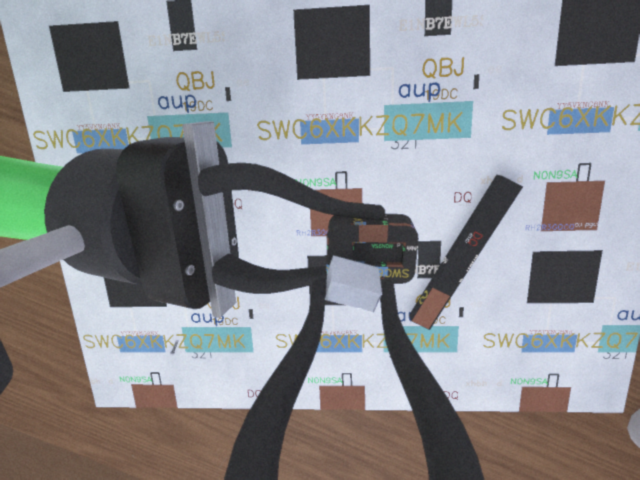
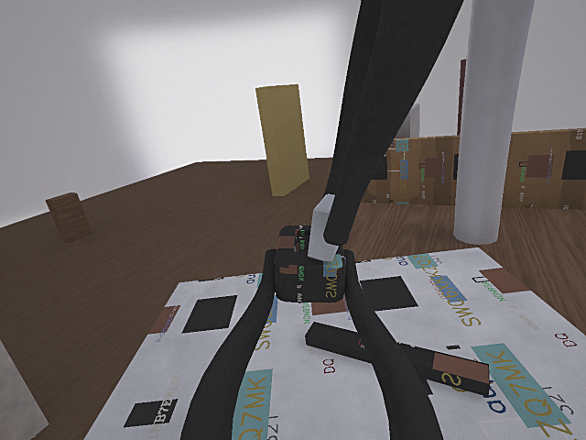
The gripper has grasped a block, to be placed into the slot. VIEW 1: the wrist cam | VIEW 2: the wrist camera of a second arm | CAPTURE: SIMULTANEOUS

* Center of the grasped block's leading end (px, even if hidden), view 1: [352, 269]
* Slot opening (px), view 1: [378, 254]
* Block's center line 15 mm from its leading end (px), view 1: [352, 290]
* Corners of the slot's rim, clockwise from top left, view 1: [353, 243], [404, 244], [402, 265], [353, 264]
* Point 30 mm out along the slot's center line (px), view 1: [384, 291]
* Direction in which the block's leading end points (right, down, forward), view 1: [0.06, -0.46, 0.88]
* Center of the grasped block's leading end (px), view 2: [325, 249]
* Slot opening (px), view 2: [308, 239]
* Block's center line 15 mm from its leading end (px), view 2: [330, 215]
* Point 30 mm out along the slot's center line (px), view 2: [308, 171]
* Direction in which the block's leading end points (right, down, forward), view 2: [-0.10, 0.93, 0.36]
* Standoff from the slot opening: 0.8 mm
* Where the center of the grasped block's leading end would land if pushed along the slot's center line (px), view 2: [325, 251]
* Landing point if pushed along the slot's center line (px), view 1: [352, 268]
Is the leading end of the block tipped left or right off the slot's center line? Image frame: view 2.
Left
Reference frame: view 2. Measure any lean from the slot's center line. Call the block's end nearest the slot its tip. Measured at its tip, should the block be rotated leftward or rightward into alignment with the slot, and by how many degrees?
Rightward, 6°
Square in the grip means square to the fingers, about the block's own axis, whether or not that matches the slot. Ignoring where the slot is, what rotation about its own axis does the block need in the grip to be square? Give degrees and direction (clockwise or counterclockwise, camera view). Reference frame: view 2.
16° counterclockwise
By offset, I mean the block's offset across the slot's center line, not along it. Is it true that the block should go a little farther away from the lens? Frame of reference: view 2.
Yes
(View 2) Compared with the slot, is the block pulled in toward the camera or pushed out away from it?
Pulled in
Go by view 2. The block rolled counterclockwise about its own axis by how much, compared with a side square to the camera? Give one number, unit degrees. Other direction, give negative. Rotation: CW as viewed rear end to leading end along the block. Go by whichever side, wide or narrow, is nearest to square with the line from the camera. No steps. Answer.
-9
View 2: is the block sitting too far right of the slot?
yes
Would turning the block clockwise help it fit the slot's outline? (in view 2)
No.
